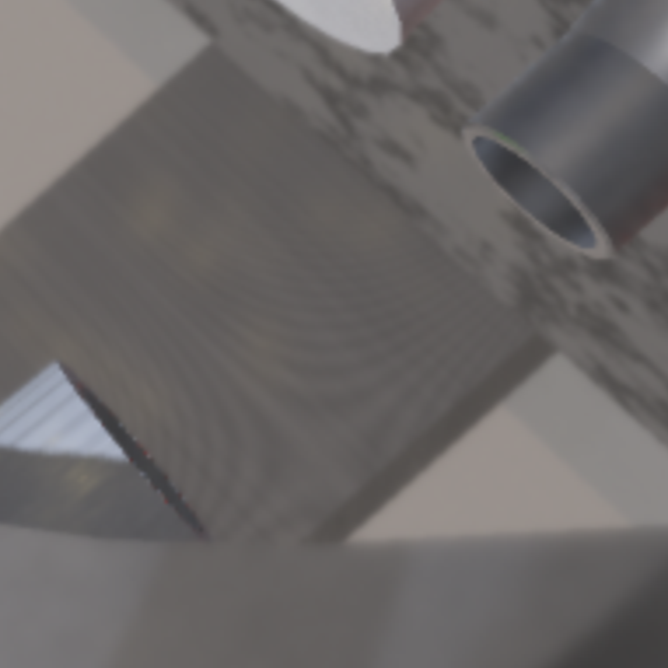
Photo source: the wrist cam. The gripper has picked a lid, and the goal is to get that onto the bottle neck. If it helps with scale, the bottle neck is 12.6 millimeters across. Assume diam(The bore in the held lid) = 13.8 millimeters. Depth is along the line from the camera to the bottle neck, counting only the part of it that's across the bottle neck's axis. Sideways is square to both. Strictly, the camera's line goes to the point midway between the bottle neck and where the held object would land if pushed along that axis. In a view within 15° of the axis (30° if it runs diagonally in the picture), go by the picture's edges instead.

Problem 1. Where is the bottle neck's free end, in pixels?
(533, 192)

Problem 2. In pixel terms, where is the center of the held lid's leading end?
(138, 455)

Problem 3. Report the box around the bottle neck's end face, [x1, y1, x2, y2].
[459, 124, 610, 261]

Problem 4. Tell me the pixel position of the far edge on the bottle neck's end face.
(515, 206)

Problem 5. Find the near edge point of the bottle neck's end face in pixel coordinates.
(552, 177)

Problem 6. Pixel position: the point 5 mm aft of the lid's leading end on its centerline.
(86, 496)

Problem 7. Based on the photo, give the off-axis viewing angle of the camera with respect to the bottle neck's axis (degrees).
75

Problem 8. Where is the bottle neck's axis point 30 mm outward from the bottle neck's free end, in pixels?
(209, 480)

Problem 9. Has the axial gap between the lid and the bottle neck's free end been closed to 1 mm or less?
No

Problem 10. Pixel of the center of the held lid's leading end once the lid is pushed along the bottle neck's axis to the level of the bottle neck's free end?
(452, 174)

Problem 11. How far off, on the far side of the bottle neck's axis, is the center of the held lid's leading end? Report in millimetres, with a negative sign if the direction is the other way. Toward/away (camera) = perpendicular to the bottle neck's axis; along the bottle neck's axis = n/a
12.0

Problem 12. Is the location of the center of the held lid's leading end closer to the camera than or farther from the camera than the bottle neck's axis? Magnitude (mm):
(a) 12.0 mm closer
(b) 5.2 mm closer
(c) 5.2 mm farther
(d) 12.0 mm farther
d

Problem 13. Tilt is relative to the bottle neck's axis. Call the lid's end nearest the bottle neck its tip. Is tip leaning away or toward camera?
toward

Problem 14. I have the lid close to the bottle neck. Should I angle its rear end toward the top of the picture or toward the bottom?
Bottom

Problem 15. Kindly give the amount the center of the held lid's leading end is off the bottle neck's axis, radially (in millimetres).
12.8
